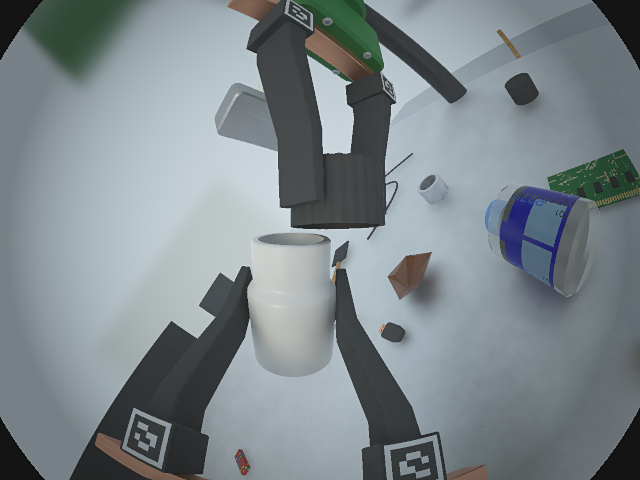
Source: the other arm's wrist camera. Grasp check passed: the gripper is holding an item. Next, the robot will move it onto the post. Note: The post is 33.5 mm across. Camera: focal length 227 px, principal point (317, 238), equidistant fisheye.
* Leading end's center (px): (337, 226)
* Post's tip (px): (290, 238)
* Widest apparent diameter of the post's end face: 76 px
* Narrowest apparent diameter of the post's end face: 14 px
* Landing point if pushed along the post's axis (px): (337, 238)
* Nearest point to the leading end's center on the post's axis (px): (290, 225)
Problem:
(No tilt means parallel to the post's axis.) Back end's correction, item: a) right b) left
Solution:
a
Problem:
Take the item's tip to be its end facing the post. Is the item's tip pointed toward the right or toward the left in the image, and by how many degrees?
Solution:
Toward the right, 2°
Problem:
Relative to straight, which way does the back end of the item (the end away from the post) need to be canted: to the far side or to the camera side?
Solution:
Camera side
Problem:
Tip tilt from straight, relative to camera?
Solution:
11° toward the camera.
